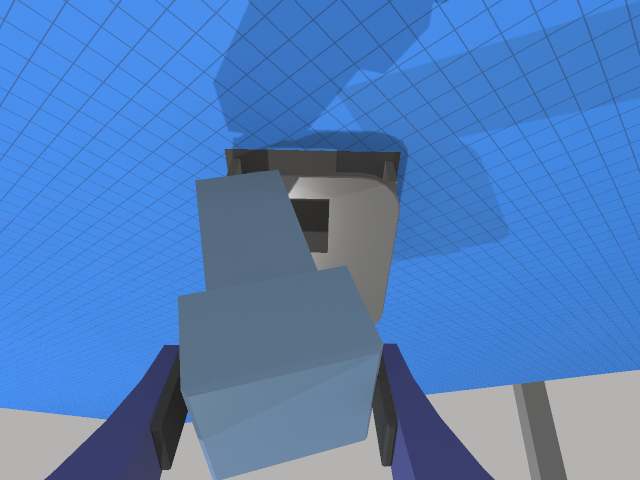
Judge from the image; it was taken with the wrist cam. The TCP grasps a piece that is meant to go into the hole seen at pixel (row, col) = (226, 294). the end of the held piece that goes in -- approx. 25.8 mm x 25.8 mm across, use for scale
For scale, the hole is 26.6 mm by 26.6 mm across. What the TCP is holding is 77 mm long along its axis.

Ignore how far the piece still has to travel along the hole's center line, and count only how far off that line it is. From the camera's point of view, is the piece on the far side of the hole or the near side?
The near side
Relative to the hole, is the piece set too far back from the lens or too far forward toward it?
Too far forward toward the lens, 15 mm.
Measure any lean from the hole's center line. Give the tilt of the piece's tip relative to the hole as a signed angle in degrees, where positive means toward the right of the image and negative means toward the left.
-15.7°
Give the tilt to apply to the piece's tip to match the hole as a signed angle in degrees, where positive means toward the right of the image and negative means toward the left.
+15.7°
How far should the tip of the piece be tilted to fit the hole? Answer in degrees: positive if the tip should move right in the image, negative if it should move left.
+15.7°
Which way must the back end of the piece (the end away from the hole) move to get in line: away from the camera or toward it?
Away from the camera
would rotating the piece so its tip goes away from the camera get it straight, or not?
no
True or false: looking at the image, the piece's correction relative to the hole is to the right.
True
